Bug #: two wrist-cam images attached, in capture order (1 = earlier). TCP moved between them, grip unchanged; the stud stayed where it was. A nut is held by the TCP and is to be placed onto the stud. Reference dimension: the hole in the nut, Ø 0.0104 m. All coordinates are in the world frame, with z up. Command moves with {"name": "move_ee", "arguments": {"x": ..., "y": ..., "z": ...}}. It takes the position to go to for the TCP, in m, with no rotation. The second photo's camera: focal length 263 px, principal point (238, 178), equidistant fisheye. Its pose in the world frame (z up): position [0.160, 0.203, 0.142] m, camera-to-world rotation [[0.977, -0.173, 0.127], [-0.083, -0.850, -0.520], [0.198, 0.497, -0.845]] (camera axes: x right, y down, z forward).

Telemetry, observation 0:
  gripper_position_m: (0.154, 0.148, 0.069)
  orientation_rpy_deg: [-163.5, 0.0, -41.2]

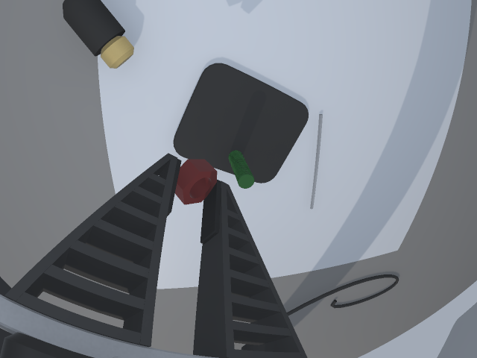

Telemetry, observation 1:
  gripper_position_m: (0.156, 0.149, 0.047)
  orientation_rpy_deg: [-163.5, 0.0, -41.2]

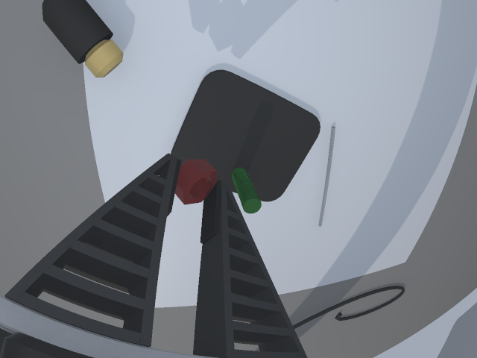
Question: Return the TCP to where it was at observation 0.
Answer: {"name": "move_ee", "arguments": {"x": 0.154, "y": 0.148, "z": 0.069}}
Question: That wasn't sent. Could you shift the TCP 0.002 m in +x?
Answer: {"name": "move_ee", "arguments": {"x": 0.158, "y": 0.149, "z": 0.047}}
